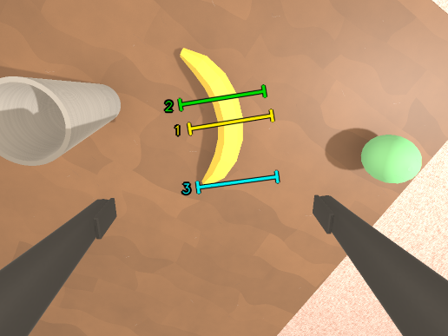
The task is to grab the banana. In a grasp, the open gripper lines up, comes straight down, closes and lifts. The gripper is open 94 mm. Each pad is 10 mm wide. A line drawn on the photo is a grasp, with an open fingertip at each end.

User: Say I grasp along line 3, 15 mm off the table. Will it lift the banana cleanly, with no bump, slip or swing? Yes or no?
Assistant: No
